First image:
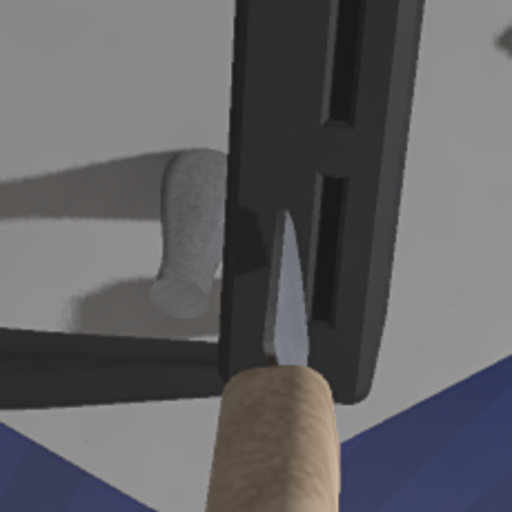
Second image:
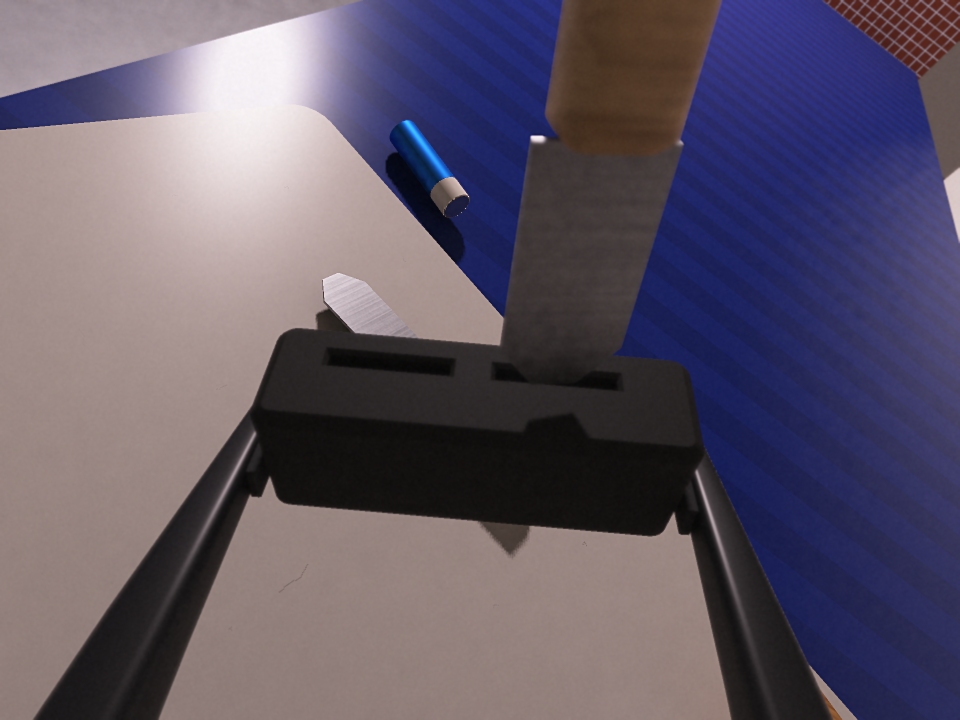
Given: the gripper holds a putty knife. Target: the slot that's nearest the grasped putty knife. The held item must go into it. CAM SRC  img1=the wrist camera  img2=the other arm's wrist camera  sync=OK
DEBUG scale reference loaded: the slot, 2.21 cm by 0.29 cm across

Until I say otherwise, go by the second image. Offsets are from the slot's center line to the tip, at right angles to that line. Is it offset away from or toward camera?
Toward

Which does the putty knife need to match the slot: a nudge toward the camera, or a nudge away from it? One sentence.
It needs a nudge away from the camera.

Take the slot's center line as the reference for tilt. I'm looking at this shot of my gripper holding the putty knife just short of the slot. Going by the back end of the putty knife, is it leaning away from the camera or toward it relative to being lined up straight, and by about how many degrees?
Away from the camera, 6.5°

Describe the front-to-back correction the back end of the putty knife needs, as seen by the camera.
Leaning toward the camera

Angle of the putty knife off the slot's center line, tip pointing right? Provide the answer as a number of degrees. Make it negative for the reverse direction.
-0.7

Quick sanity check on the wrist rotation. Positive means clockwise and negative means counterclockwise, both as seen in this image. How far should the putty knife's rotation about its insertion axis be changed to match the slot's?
12.4°

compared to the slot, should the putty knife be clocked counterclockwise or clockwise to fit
clockwise
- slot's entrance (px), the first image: (325, 253)
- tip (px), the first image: (295, 251)
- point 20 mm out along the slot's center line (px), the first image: (306, 316)
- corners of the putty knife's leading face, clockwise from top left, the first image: (289, 226), (293, 225), (301, 276), (297, 276)
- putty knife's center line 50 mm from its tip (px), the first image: (279, 450)
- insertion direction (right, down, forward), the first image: [0.17, -0.57, 0.81]
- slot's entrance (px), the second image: (556, 376)
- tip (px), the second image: (553, 382)
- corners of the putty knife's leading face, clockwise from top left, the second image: (530, 382), (574, 380), (575, 382), (531, 384)
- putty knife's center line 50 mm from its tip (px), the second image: (620, 87)
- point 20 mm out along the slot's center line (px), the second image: (574, 293)
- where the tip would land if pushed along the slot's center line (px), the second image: (550, 393)
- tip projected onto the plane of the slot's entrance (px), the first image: (298, 243)
